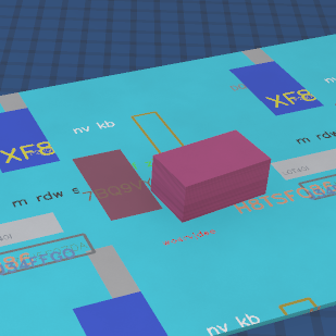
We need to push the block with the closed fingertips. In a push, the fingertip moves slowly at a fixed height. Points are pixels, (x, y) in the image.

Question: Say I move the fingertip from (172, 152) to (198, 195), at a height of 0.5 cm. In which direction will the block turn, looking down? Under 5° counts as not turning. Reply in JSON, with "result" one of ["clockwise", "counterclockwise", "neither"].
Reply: {"result": "counterclockwise"}
